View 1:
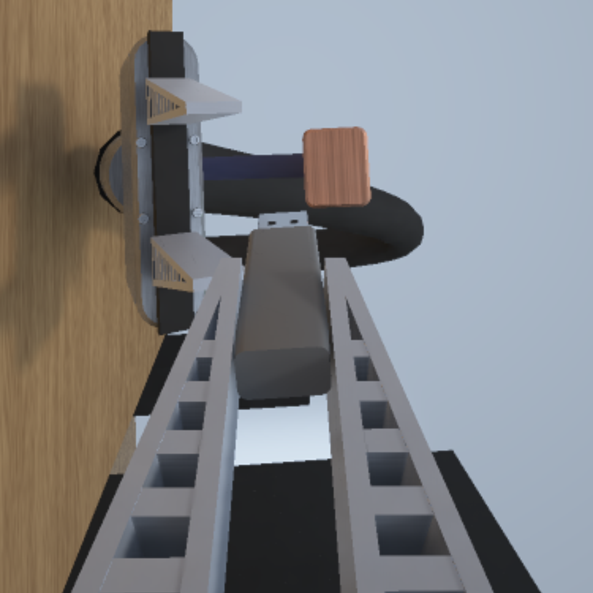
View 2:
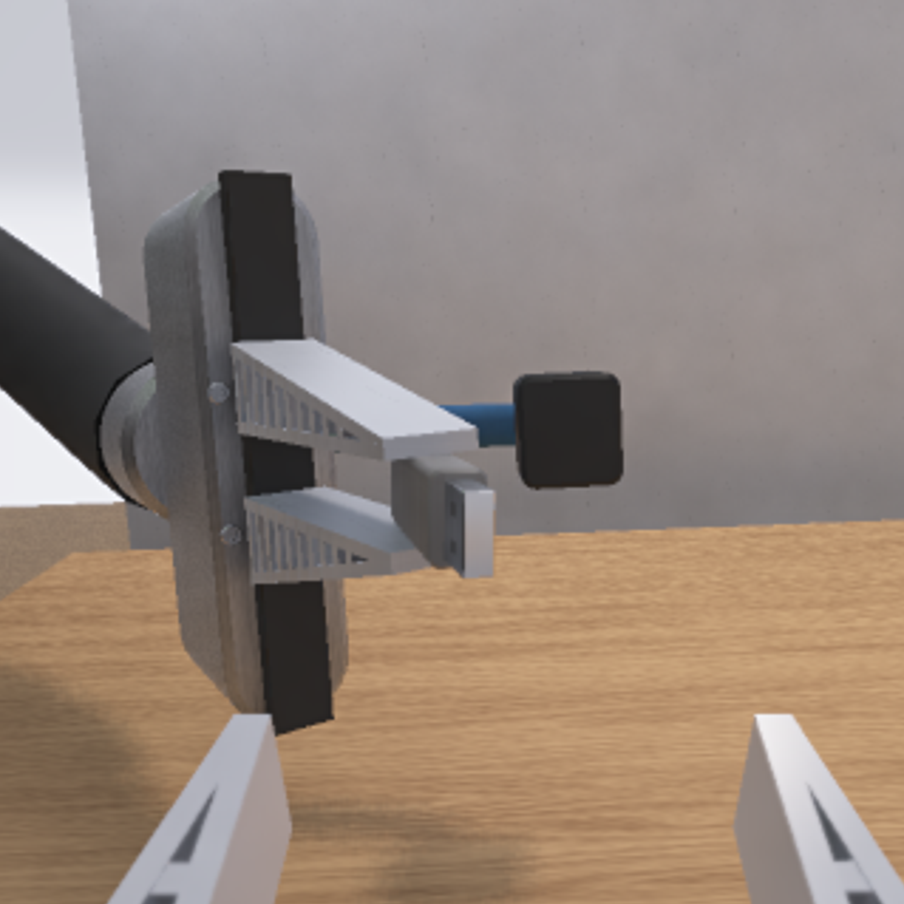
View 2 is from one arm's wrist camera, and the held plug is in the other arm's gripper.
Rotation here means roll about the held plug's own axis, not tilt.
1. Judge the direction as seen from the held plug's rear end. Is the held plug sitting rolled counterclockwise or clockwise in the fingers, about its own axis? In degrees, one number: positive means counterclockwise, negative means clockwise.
4
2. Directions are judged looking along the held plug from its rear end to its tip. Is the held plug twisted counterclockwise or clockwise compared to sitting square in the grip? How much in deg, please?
4° counterclockwise
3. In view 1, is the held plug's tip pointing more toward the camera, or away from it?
away
